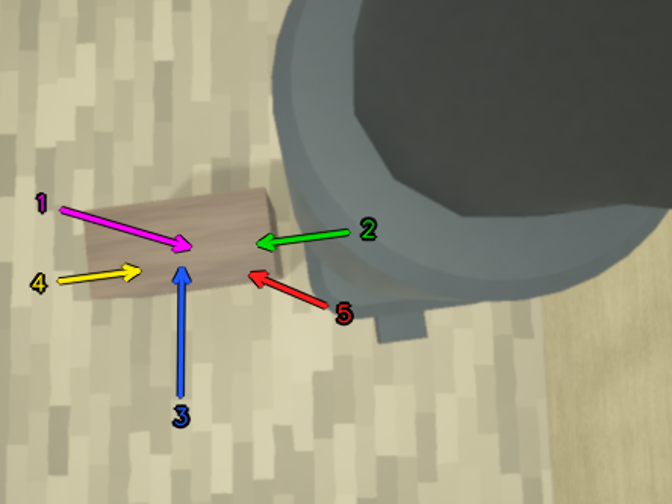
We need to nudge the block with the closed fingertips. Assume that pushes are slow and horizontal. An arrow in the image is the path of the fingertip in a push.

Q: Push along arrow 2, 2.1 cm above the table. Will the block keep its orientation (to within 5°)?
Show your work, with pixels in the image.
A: The push goes from (347, 232) to (259, 243).
In the image, it goes mostly left.
The center of mass is at (196, 249). Projected to the push's height, it's at (200, 250).
The push's line passes through the center of mass.
Pushing left, through the center of mass, slides it with almost no turn.
Answer: Yes.
